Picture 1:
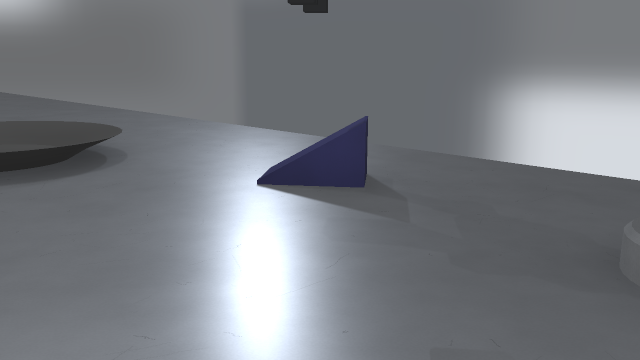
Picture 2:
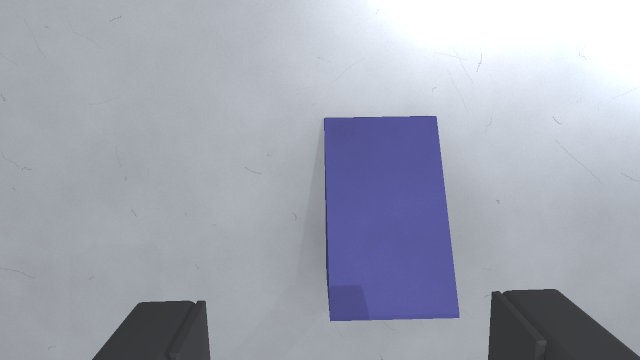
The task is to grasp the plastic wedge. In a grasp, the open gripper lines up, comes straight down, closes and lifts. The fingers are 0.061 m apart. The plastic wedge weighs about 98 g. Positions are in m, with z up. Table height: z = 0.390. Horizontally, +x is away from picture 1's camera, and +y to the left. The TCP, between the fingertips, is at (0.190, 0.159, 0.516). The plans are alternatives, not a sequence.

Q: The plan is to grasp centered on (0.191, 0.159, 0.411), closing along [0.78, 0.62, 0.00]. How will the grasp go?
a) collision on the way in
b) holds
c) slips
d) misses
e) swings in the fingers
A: c

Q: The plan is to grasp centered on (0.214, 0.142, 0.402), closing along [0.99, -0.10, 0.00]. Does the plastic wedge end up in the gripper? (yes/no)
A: yes
